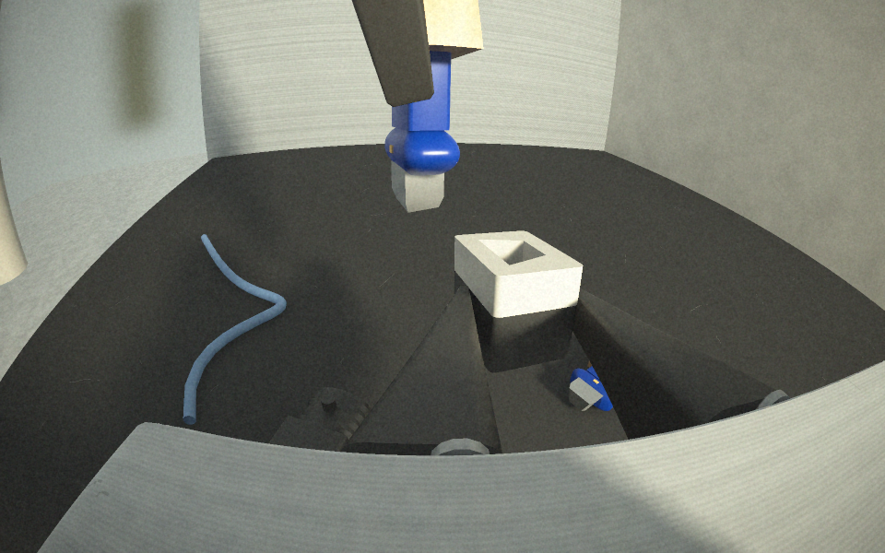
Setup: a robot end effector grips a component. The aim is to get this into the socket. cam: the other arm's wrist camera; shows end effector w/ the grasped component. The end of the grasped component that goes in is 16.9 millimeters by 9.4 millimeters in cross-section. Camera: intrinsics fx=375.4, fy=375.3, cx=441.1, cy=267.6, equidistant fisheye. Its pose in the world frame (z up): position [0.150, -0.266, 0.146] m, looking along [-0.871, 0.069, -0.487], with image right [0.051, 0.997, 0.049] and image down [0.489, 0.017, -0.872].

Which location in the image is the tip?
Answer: (417, 203)

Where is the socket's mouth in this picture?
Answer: (513, 249)

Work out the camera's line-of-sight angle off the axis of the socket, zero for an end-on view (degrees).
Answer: 72°

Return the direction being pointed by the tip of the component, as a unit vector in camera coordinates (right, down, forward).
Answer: [-0.02, 0.91, 0.41]

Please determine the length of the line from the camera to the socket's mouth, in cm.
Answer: 9.1 cm

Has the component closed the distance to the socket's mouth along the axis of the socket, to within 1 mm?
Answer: No

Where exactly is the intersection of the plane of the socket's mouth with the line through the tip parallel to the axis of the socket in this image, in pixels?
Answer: (418, 246)

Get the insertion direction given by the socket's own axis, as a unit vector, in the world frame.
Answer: [0.14, 0.04, -0.99]

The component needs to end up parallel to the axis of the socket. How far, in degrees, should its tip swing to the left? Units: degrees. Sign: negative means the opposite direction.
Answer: -1

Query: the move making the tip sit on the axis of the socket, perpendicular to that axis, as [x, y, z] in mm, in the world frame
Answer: [3.0, 22.7, 1.4]

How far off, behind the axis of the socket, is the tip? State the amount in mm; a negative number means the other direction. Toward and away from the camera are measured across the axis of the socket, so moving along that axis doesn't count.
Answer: 0.2

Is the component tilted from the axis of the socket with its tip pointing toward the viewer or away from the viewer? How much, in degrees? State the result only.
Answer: Away, 3°

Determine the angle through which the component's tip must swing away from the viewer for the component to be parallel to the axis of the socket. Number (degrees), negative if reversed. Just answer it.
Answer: -3

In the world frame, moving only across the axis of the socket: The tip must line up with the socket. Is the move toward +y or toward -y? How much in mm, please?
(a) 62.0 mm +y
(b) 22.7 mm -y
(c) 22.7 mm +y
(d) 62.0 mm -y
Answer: c

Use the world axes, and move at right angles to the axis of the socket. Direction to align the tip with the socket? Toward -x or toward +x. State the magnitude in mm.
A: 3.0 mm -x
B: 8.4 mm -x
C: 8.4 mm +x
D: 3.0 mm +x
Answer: D

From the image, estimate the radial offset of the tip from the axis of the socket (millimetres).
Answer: 23.0 mm
